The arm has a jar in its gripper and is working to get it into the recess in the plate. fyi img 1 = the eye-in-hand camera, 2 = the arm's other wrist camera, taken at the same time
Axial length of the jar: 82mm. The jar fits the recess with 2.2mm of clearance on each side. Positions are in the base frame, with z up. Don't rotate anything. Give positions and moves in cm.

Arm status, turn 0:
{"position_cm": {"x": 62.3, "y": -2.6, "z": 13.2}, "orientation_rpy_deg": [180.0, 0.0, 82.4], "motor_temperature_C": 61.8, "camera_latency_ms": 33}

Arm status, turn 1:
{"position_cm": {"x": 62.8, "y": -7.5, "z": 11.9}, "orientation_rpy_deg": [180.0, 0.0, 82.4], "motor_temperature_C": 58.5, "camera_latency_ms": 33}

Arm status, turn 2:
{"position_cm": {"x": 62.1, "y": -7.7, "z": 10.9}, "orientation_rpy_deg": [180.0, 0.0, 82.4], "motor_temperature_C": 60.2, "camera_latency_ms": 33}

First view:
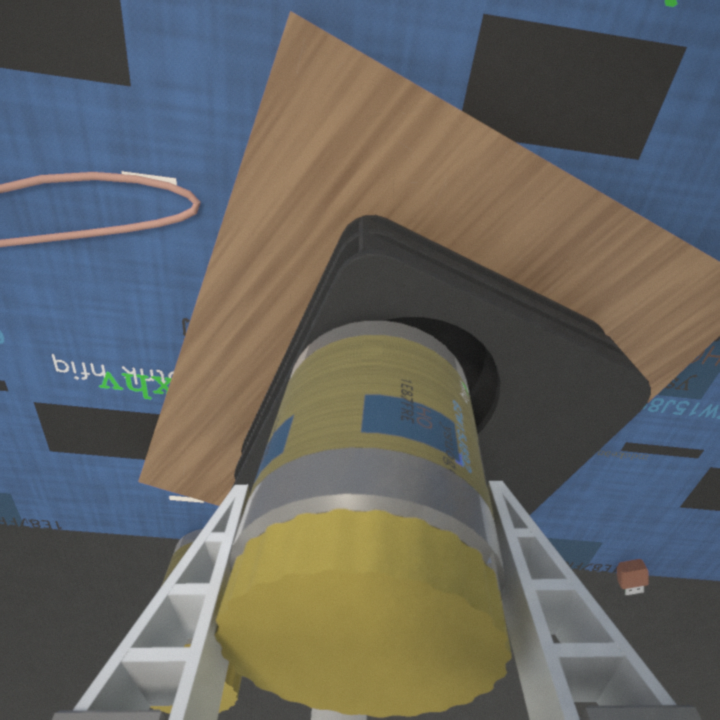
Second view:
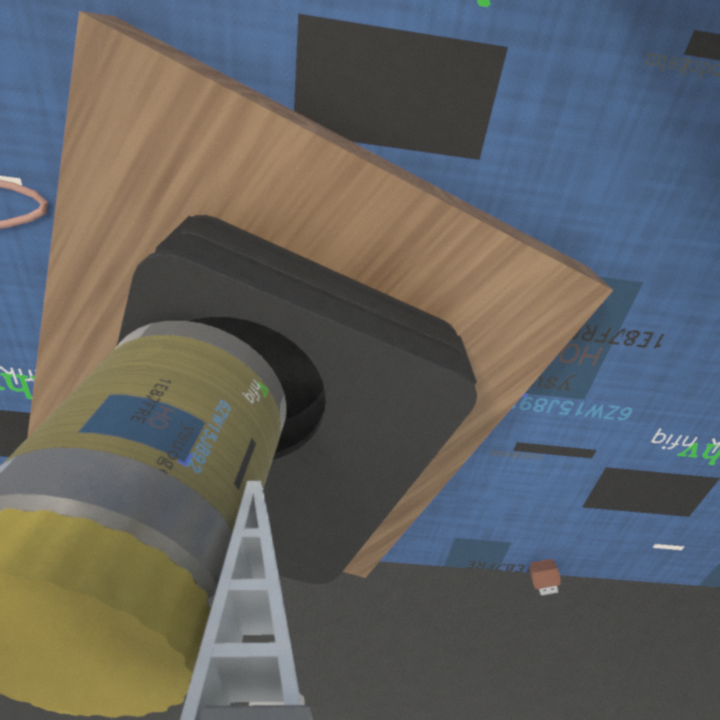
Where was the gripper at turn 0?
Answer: {"x": 62.3, "y": -2.6, "z": 13.2}
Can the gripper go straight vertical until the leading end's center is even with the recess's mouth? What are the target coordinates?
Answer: {"x": 62.1, "y": -7.7, "z": 10.7}
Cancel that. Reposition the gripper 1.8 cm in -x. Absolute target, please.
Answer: {"x": 60.3, "y": -7.7, "z": 10.9}
